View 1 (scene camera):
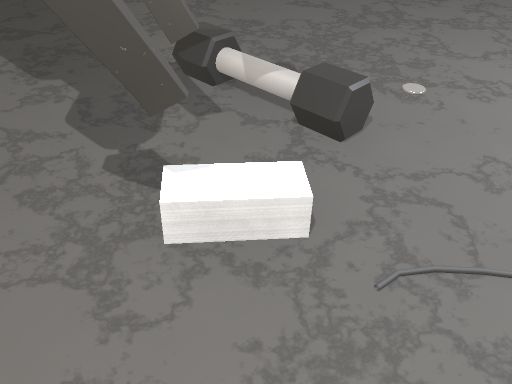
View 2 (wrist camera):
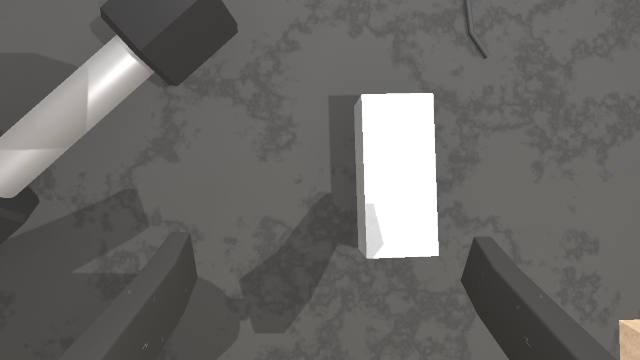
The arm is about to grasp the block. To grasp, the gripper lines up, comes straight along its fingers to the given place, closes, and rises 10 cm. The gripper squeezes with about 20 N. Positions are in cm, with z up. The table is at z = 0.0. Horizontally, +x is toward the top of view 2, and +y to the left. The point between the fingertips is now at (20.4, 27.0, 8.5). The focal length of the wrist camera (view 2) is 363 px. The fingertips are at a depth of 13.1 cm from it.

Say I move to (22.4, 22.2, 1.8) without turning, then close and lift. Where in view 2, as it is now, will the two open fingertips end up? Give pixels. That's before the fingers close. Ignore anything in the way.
(321, 194) and (499, 198)

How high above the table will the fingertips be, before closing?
1.8 cm

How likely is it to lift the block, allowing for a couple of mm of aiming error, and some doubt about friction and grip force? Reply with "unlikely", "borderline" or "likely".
likely

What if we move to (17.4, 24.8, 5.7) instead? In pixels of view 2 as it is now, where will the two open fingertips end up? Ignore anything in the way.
(266, 311) and (488, 313)

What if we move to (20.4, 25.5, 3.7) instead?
(255, 236) and (453, 239)

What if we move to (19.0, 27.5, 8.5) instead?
(180, 294) and (453, 297)

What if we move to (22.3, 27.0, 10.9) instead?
(169, 206) and (501, 212)
